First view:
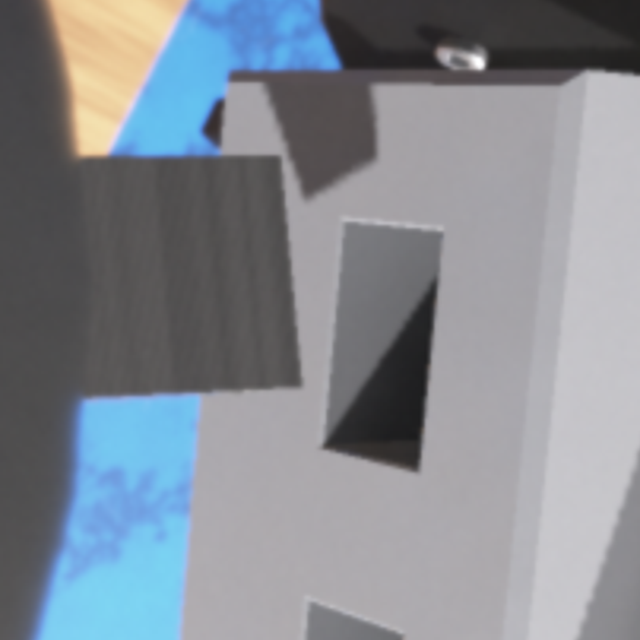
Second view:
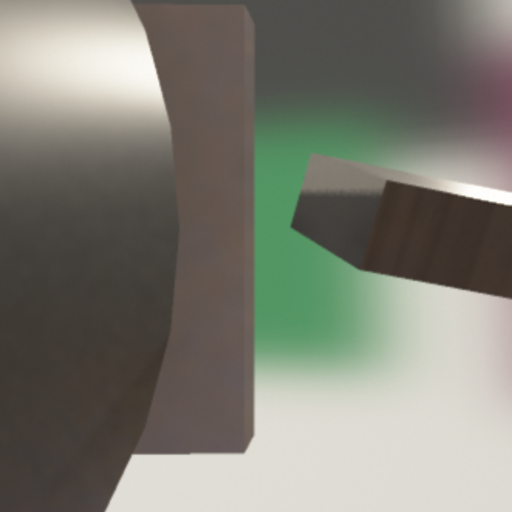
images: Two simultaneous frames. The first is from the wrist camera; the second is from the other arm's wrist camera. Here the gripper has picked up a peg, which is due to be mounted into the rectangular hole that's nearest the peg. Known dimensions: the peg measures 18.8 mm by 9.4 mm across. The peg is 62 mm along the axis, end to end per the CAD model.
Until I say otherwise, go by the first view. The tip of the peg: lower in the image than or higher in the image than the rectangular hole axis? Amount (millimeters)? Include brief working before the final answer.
Tip at (258, 277), rectangular hole at (378, 341)
Gap along the axis ≈ 14.3 mm
Pushed straight in, it lands at (380, 279)
Its miss has a component of 62.3 px toward the top of the picture
Scale that way ≈ 11.49 px/mm
Offset = 62.3 / 11.49 = 5.4 mm
Final answer: 5.4 mm higher
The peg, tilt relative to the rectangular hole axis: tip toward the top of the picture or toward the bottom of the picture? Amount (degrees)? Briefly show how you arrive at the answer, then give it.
Tip at (258, 277)
10 mm back along its center line: (152, 280)
If it were straight, that would be at (166, 276)
The difference has a component of 4.2 px toward the bottom of the picture
At about 12.38 px/mm, that's 4.2 / 12.38 = 0.3 mm
Its tail end leans asin(0.3 / 10) = 2° that way, so its tip points toward the top of the picture
Final answer: 2° up
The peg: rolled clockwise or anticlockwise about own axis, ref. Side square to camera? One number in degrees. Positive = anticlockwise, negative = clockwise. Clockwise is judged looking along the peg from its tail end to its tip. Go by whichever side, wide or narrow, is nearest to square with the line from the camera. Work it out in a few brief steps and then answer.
Across its tip, its midline runs from (248, 165) to (269, 390)
Square to the camera, that would run from (255, 164) to (262, 390)
So it's rolled about 6° anticlockwise
Final answer: 6
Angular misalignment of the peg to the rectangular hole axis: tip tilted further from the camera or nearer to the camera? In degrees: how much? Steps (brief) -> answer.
Tip at (258, 277)
10 mm back along its center line: (152, 280)
If it were straight, that would be at (166, 276)
The difference has a component of 15.9 px further from the camera
At about 8.41 px/mm, that's 15.9 / 8.41 = 1.9 mm
Its tail end leans asin(1.9 / 10) = 11° that way, so its tip points nearer to the camera
Final answer: 11° nearer
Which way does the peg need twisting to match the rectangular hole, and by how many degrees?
Clockwise, 13°
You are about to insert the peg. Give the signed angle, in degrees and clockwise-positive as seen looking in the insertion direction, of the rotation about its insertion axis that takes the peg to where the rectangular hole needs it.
+13°
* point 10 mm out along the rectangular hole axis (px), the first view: (294, 342)
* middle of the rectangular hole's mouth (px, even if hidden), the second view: (192, 203)
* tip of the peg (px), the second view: (333, 206)
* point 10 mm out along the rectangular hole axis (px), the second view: (277, 203)
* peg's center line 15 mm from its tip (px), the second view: (459, 231)
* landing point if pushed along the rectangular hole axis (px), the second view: (204, 206)
